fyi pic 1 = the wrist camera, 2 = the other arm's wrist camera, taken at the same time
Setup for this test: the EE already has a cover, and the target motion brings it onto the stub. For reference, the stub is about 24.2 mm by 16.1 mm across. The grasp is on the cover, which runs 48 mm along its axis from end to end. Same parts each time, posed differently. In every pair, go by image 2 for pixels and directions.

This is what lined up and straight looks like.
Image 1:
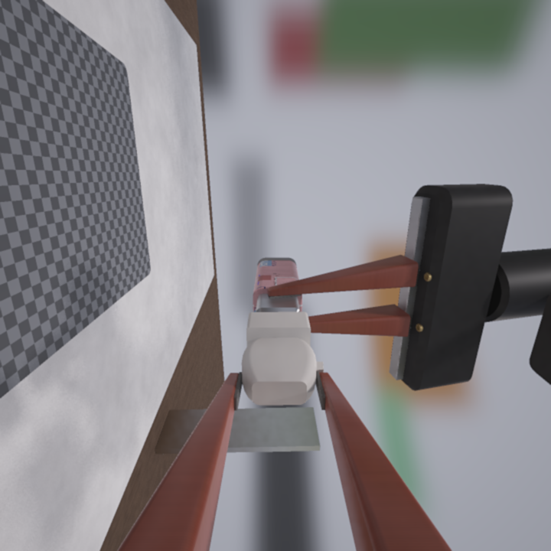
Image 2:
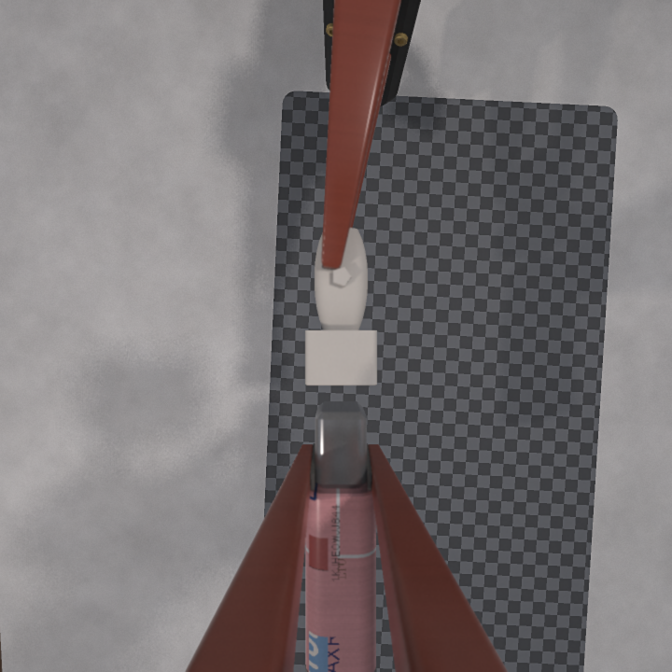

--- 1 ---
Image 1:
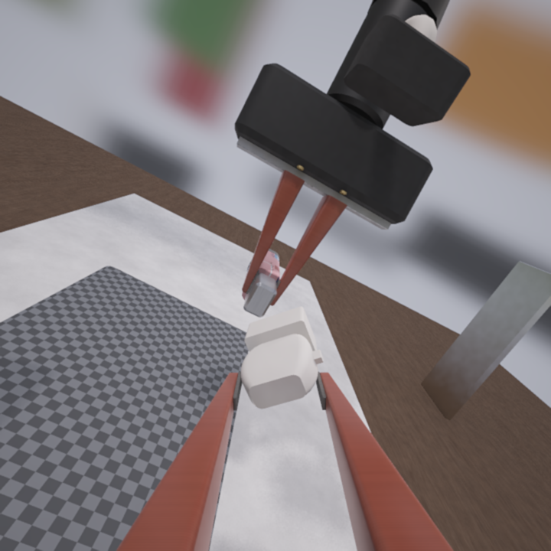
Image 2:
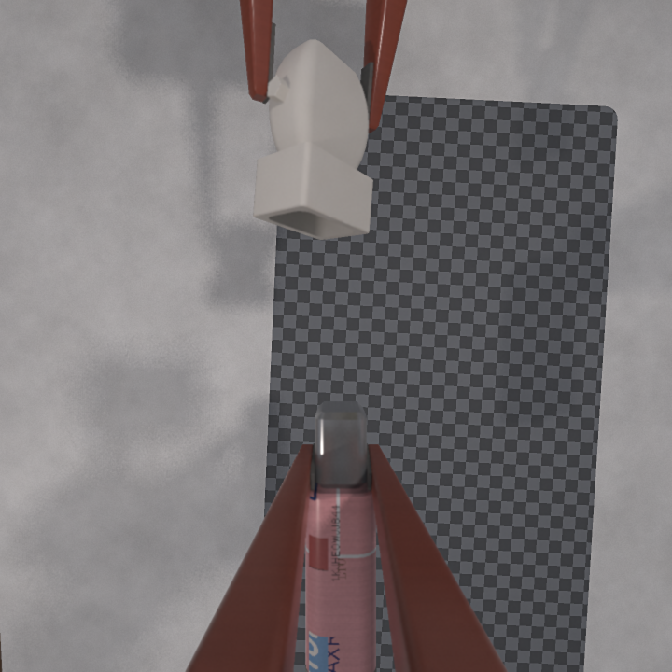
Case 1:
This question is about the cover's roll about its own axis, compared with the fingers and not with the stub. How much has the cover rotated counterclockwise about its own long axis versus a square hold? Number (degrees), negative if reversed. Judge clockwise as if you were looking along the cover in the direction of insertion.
+20.8
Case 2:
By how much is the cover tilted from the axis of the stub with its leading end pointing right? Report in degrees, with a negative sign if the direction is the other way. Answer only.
-4.4
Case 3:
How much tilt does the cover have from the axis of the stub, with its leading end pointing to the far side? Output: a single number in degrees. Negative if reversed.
0.0
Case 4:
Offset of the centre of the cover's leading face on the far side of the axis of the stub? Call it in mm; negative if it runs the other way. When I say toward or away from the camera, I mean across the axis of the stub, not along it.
-13.5
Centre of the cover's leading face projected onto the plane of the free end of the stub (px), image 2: (313, 414)
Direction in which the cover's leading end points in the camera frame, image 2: [-0.08, 1.00, 0.00]

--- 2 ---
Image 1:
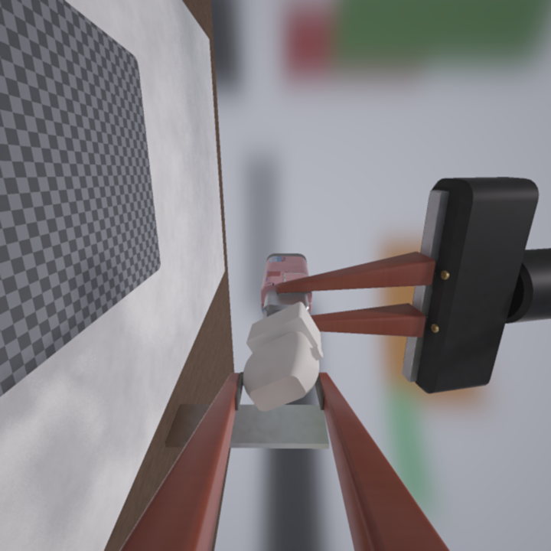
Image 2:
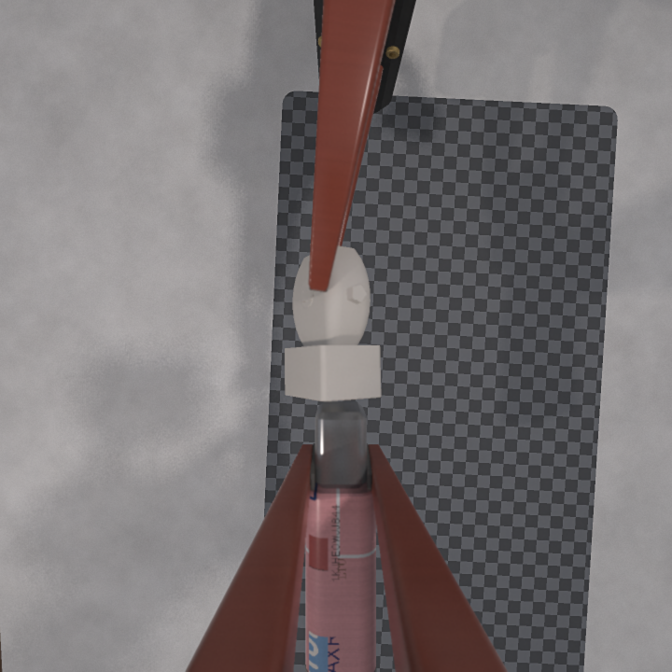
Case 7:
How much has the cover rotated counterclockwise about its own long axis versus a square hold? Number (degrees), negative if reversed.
+29.7
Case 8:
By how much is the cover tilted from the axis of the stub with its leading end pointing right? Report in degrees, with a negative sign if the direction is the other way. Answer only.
+0.9
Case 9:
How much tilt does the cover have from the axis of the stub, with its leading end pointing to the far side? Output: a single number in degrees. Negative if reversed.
-3.6
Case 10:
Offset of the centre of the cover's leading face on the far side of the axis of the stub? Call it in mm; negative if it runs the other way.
+0.2
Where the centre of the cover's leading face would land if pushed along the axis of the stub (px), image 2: (330, 406)
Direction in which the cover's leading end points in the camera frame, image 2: [0.02, 1.00, -0.06]

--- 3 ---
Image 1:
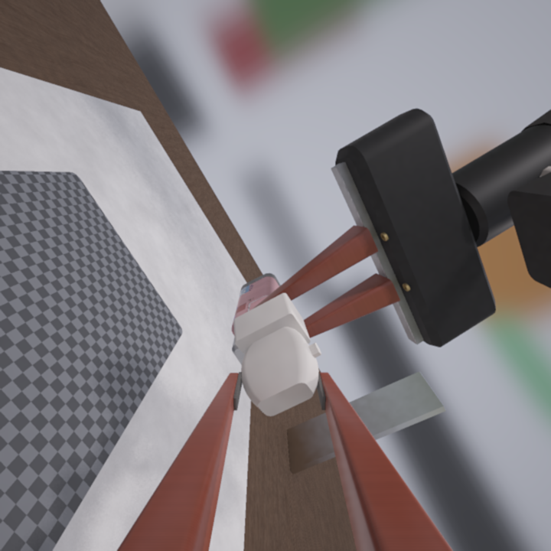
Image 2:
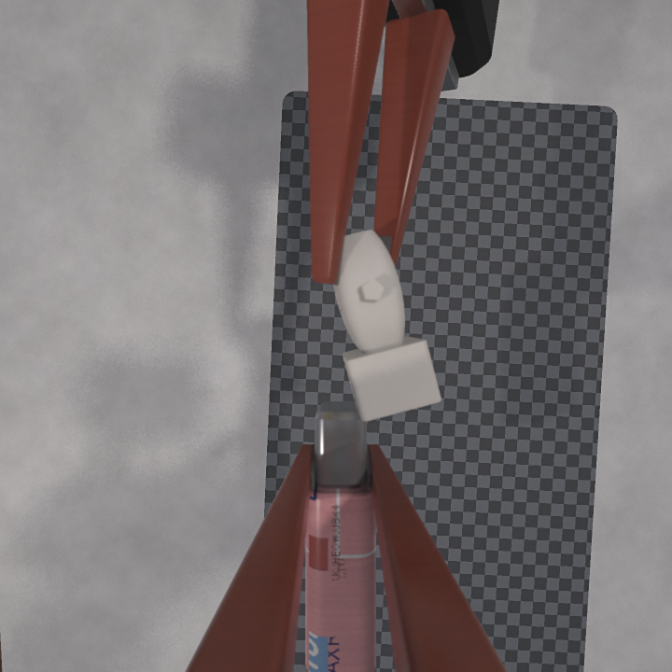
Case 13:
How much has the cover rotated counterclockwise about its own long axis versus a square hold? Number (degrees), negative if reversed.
+28.0
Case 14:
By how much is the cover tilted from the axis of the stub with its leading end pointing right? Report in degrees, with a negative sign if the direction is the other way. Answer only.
+14.5
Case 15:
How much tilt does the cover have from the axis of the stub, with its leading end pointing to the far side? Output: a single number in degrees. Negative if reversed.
+3.0
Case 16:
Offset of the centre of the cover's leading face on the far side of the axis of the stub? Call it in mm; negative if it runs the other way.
-15.2
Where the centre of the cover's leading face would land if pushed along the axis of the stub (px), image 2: (393, 416)
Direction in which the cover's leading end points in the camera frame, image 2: [0.25, 0.97, 0.03]

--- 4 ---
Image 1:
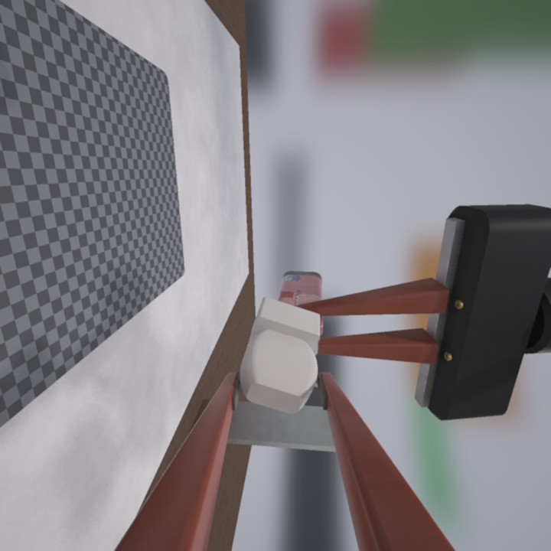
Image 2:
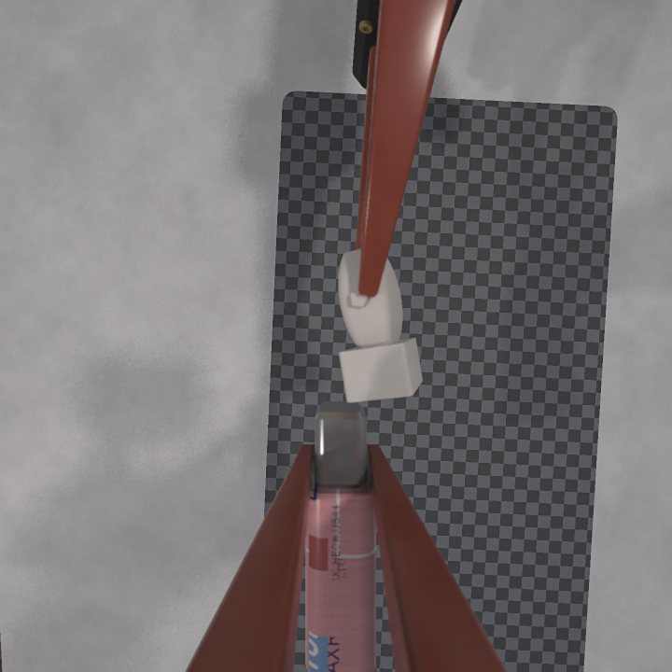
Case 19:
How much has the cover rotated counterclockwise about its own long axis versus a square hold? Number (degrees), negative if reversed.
-17.3
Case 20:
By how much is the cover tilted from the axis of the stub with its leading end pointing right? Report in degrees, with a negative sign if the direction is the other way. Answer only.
+9.3
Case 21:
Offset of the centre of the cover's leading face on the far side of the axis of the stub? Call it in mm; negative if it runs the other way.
+6.0
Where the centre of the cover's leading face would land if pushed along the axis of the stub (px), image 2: (387, 403)
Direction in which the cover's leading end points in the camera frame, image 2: [0.16, 0.99, 0.00]
